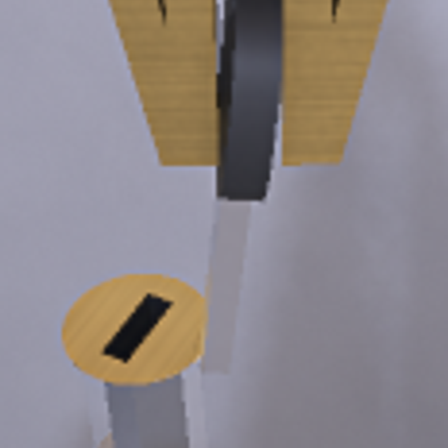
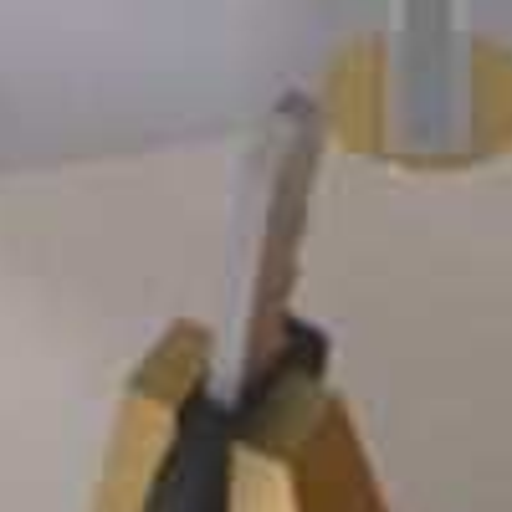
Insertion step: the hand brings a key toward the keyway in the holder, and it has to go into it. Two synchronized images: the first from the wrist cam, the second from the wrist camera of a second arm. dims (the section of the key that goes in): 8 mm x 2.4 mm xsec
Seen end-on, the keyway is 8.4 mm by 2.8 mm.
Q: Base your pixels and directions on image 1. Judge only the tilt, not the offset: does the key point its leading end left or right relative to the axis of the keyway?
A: left

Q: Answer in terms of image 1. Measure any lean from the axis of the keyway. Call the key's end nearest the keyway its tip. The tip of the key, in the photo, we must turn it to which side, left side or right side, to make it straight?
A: right

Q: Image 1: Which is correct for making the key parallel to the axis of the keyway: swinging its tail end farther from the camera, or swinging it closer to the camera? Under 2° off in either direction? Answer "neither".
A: farther

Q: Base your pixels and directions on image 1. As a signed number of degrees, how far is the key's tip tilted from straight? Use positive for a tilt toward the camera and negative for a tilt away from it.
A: -3.9°

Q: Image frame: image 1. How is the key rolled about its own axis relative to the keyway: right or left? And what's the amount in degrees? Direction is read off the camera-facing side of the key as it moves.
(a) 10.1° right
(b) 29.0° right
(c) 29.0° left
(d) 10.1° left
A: b

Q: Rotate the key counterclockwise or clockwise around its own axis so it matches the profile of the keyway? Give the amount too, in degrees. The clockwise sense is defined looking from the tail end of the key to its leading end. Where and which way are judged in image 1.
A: 29.0° clockwise

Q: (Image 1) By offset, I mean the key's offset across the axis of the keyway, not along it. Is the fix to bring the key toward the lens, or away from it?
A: Away from the lens, 5.4 mm.
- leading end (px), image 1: (213, 359)
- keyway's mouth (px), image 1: (137, 327)
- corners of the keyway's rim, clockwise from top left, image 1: (147, 293), (174, 302), (126, 363), (100, 353)
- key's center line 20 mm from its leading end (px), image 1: (232, 202)
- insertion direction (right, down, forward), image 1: [0.06, 0.79, 0.61]
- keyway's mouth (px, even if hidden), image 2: (426, 94)
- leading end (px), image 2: (295, 105)
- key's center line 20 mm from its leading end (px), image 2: (259, 313)
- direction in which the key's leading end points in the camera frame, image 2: [0.16, -0.81, -0.57]
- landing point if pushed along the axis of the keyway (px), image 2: (295, 101)
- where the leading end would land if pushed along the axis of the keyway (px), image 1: (213, 362)
